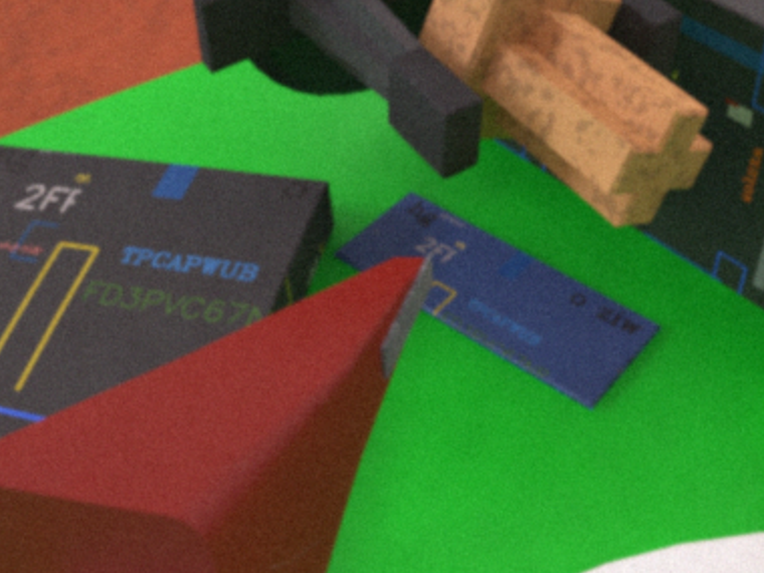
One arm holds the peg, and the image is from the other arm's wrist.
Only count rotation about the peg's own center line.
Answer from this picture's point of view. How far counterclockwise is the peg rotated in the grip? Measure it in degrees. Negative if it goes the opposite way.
-24
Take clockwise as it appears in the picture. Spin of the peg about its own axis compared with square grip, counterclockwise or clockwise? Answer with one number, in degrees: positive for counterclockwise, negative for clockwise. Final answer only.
-24
